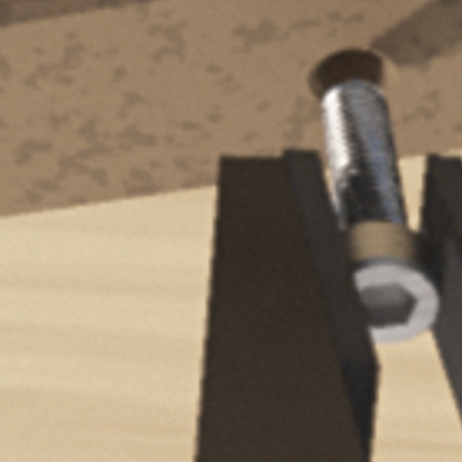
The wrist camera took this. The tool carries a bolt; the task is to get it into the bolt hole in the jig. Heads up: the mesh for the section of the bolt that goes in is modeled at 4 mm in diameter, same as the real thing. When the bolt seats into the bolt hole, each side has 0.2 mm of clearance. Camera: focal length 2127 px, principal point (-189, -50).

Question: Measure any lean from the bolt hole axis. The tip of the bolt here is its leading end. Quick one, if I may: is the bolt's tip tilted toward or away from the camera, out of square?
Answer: Away

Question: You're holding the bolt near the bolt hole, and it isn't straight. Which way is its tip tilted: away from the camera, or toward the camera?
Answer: away

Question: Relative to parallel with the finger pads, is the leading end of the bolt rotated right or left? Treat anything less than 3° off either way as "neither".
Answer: neither
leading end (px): (355, 105)
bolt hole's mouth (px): (352, 79)
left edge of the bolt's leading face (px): (322, 109)
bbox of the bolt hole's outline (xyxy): [316, 54, 388, 102]
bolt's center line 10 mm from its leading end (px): (370, 206)
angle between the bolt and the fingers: 11°
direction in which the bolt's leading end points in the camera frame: [0.13, -0.51, 0.85]
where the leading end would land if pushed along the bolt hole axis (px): (352, 78)
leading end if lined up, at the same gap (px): (355, 106)
